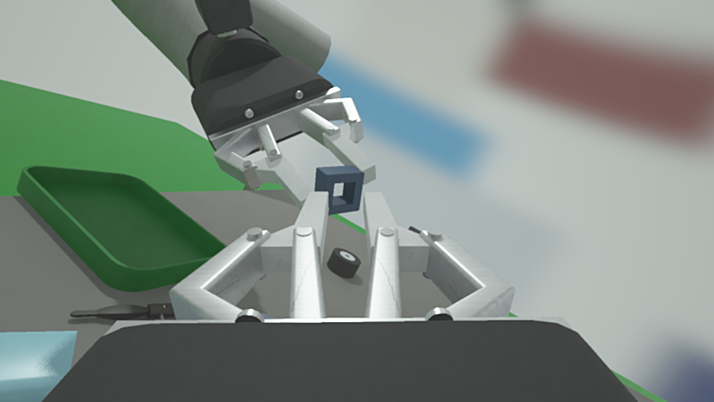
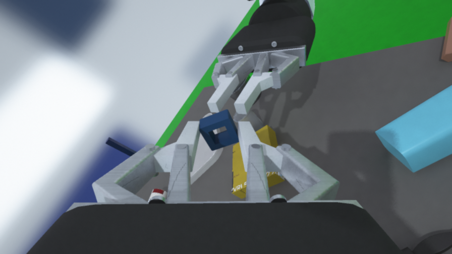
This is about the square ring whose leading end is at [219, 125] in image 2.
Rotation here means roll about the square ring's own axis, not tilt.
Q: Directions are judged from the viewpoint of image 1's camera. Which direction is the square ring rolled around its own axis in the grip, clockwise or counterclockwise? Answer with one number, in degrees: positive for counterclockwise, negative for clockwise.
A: -23

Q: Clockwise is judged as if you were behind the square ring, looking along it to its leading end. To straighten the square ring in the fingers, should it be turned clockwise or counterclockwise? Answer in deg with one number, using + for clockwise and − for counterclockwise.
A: 23

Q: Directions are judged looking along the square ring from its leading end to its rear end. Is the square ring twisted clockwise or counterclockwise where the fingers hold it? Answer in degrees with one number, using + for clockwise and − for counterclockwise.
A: 23

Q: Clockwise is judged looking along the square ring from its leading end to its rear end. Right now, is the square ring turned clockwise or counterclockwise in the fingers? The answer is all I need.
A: clockwise
